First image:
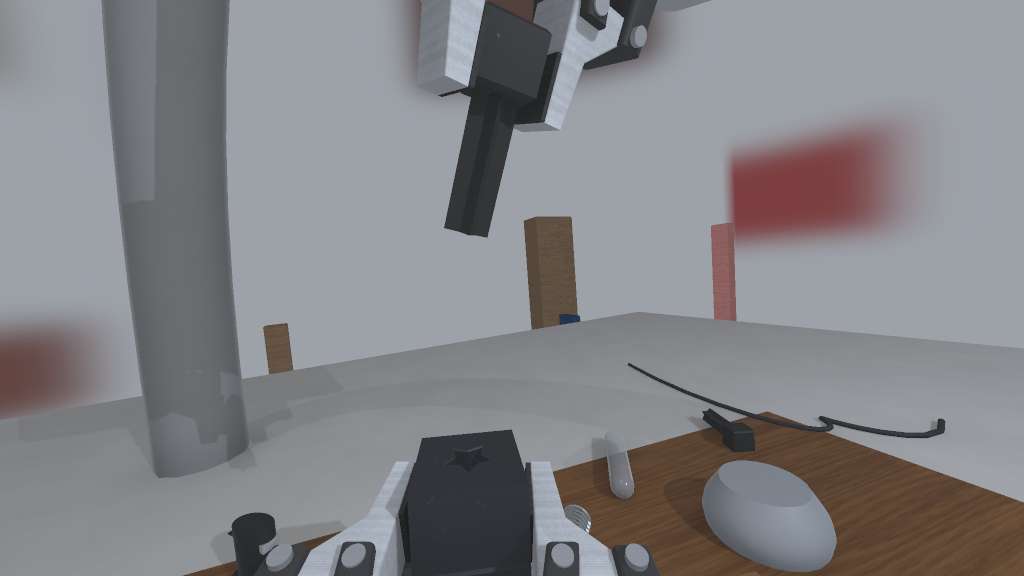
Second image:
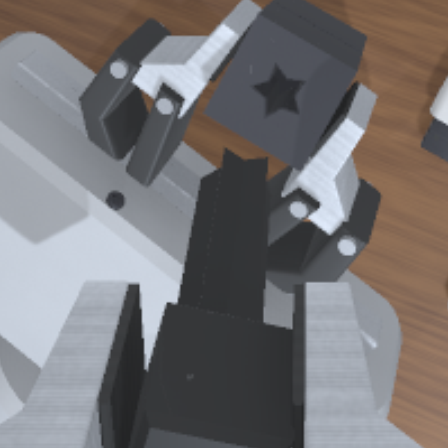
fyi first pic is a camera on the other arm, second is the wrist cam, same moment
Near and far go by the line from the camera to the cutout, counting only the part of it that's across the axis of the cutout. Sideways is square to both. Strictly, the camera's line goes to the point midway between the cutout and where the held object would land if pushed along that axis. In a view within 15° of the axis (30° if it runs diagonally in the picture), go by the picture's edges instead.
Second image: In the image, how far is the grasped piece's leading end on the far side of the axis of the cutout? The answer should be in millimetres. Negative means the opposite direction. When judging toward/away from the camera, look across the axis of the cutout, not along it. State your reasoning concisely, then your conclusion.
The second image: leading end at (238, 176), cutout at (279, 92)
The first image: leading end at (464, 232), cutout at (468, 457)
Let g be the gap along the axis, d the offset away from the second image's camera, and s the offset to the right in the second image
s ≈ 1.7 mm
In the second image it looks 14.7 mm out along the axis: 0.31 g + 0.95 d - 0.01 s = 14.7
In the first image it looks 54.7 mm out along the axis: 0.88 g - 0.47 d - 0.02 s = 54.7
Solving: g = 60.0 mm, d = -4.1 mm
=> -4.1
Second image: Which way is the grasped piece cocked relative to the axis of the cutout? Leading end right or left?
left
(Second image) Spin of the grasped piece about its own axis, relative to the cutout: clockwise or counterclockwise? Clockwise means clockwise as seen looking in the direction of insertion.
counterclockwise
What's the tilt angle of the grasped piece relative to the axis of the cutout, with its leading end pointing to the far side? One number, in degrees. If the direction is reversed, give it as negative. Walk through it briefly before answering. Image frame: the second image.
Leading end at (238, 176)
30 mm back along its center line: (219, 333)
If it were straight, that would be at (187, 266)
The difference has a component of 45.8 px to the far side
At about 7.62 px/mm, that's 45.8 / 7.62 = 6.0 mm
Its tail end leans asin(6.0 / 30) = 12° that way, so its leading end points to the near side
=> -12
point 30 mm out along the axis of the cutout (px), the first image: (463, 346)
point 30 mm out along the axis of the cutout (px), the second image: (254, 132)
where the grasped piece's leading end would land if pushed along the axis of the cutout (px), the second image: (293, 82)
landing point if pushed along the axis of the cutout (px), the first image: (474, 449)
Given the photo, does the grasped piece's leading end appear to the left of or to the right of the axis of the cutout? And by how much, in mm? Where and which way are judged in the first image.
right, 1.8 mm
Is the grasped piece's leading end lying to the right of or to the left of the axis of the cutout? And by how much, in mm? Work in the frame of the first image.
right, 1.8 mm
